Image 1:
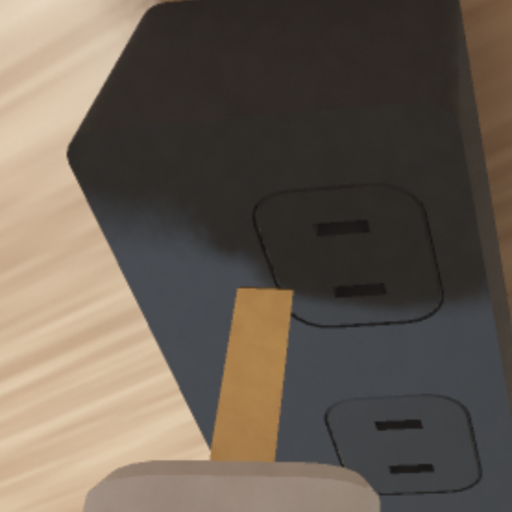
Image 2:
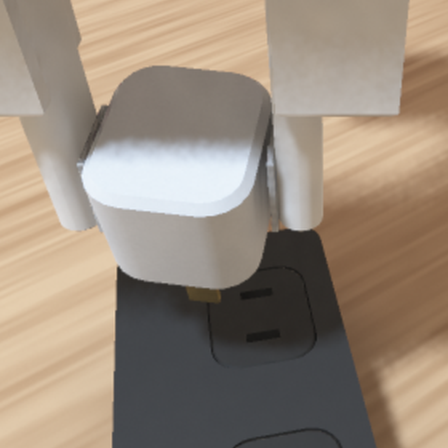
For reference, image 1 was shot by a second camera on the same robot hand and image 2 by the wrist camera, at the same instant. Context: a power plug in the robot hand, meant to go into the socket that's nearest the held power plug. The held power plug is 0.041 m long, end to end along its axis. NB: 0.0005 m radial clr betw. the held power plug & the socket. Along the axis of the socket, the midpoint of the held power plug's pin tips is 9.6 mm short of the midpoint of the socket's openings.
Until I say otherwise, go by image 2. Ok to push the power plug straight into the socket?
Not yet. Swing the power plug's rear end 10.5° away from the camera, pivoting on its tip. Roll it 17.6° counterclockwise, as seen from its rear end. Shift the power plug 8.3 mm right and 5.2 mm toward the camera. Then push it straight in.
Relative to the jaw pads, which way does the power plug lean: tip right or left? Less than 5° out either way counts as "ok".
ok
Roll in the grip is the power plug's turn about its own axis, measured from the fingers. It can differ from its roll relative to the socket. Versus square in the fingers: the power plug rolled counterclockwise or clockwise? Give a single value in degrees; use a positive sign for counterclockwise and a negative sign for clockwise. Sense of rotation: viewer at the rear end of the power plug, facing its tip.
-7.1
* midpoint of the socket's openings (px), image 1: (350, 260)
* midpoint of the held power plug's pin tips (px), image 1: (263, 313)
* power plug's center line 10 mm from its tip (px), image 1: (250, 411)
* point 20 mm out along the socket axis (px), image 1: (328, 428)
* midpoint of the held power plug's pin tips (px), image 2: (211, 274)
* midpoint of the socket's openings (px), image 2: (259, 314)
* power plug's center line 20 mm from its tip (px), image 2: (198, 213)
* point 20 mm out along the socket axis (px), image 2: (247, 247)
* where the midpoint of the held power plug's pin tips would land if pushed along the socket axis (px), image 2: (219, 305)
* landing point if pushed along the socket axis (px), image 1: (280, 241)
